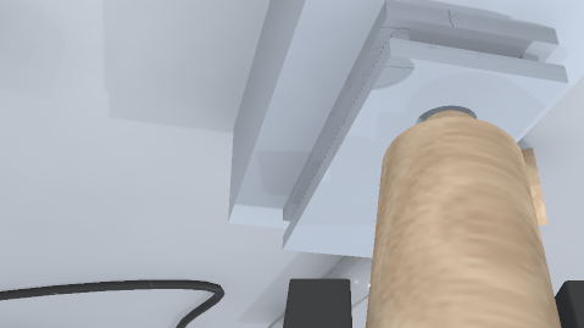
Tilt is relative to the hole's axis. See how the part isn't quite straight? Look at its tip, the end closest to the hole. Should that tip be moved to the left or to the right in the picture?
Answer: Left
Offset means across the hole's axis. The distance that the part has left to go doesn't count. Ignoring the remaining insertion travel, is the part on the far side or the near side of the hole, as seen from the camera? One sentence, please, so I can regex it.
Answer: It is on the near side.
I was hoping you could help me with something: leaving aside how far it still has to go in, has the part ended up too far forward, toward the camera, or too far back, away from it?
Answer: forward
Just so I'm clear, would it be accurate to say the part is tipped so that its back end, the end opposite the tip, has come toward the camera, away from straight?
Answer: Yes
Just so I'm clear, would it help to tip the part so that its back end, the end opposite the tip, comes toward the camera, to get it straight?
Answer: No
